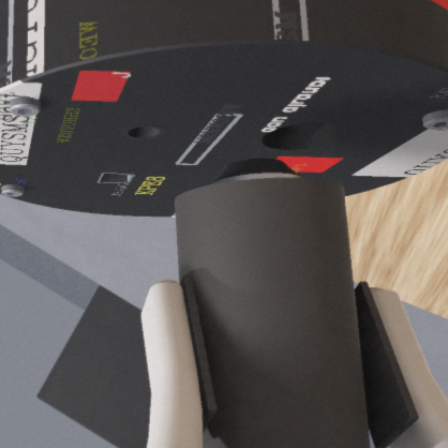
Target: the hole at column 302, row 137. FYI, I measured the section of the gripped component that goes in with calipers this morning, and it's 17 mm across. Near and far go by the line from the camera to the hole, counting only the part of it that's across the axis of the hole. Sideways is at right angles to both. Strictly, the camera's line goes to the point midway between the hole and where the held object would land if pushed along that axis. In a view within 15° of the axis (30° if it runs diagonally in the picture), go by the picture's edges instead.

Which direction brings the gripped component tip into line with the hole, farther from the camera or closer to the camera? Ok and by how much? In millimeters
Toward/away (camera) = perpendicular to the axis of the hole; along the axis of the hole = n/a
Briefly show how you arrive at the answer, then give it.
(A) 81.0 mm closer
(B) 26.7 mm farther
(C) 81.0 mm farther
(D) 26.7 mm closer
Tip at (253, 165), hole at (302, 137)
Gap along the axis ≈ 14.1 mm
Pushed straight in, it lands at (249, 97)
Its miss has a component of 44.9 px closer to the camera
Scale that way ≈ 1.68 px/mm
Offset = 44.9 / 1.68 = 26.7 mm
Final answer: B
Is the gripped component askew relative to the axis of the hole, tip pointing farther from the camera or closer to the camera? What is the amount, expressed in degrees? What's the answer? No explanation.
4° closer
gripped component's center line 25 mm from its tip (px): (263, 296)
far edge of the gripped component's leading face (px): (255, 171)
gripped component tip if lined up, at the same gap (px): (306, 197)
